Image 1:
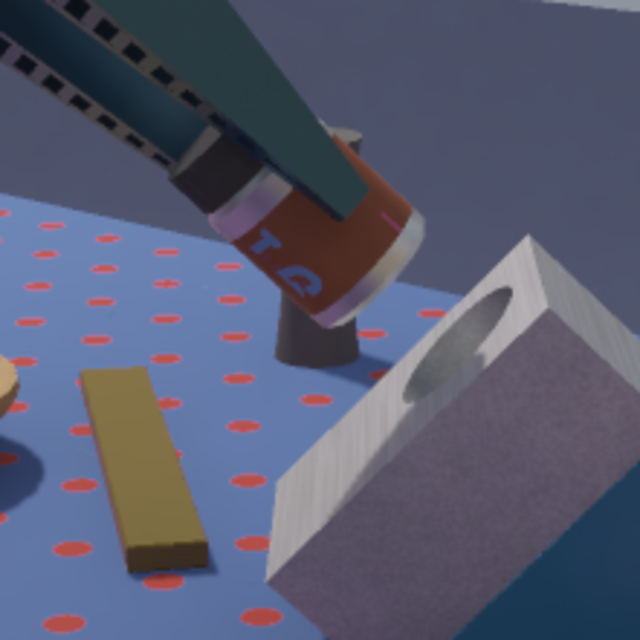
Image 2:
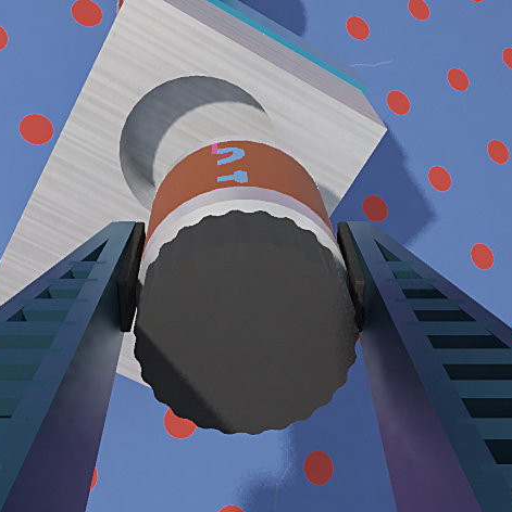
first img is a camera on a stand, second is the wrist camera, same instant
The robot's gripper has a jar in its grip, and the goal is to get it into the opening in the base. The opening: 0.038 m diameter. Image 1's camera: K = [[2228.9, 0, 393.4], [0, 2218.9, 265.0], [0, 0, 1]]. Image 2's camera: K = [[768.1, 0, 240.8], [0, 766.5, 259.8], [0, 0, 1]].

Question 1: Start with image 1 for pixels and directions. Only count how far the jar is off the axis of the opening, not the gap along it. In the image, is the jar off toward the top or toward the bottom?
Bottom
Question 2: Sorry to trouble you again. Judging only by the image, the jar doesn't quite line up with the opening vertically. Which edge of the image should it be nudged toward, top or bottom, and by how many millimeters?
Top, 1 mm
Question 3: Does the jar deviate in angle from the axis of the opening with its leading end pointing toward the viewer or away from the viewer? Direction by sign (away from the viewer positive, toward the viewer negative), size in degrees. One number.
+1
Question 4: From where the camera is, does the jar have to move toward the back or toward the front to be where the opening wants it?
back
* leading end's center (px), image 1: (378, 277)
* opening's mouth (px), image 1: (456, 344)
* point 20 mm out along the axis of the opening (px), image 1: (397, 289)
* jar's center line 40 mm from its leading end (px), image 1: (254, 161)
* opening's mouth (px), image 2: (199, 155)
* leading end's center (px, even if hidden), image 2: (237, 213)
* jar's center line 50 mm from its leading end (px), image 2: (245, 338)
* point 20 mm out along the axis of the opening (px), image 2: (195, 183)
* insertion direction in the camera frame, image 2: [-0.01, -0.43, 0.90]
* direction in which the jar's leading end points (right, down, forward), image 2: [-0.03, -0.43, 0.90]
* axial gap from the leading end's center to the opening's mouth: 27 mm
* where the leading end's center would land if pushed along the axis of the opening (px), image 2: (236, 171)
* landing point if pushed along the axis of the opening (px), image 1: (460, 353)
